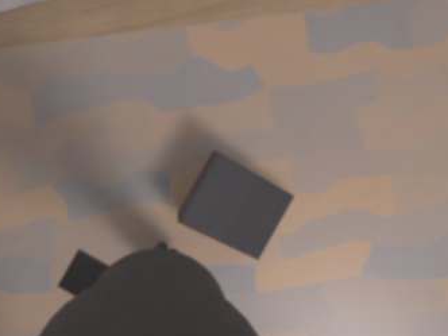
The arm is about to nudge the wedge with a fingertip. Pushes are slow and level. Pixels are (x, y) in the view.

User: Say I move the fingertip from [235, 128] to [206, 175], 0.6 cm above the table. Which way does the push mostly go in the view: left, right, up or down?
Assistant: down

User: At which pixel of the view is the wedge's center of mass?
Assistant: [225, 200]

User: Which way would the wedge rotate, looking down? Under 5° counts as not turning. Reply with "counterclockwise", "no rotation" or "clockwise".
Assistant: counterclockwise
